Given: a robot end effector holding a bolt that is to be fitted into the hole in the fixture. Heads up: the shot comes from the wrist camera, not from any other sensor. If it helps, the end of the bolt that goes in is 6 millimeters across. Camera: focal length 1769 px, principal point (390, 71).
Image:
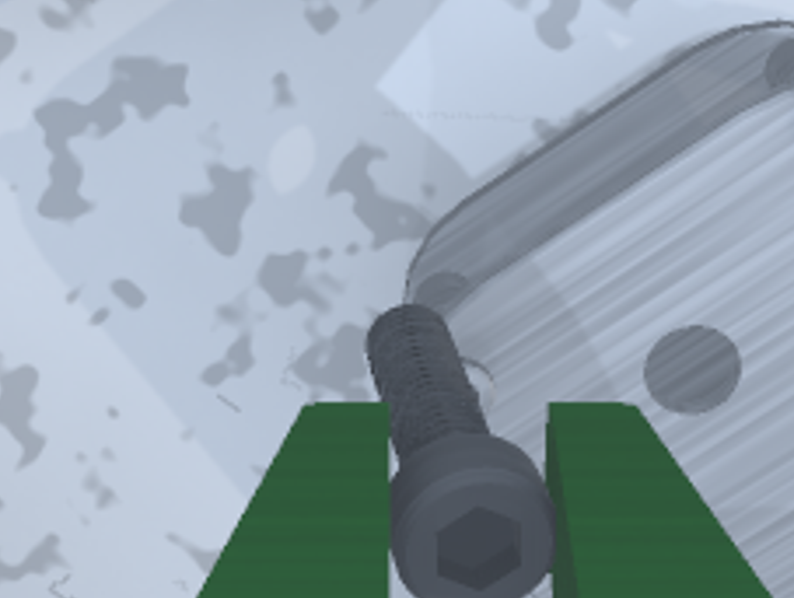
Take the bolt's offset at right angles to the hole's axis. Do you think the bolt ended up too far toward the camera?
Yes
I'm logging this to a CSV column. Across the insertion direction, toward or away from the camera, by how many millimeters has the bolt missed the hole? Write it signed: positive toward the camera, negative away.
9.6
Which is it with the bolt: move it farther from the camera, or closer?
Move it farther from the camera, 9.6 mm.
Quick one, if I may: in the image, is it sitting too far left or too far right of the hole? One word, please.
left
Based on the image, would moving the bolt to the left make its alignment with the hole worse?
Yes
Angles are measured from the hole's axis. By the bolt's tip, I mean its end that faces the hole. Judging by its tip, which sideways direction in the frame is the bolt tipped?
Left
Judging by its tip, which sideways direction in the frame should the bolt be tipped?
Right
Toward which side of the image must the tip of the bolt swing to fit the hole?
Right
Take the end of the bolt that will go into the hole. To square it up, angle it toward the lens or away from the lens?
Away from the lens
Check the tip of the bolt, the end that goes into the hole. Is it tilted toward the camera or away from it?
Toward the camera
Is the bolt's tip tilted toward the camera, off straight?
Yes.
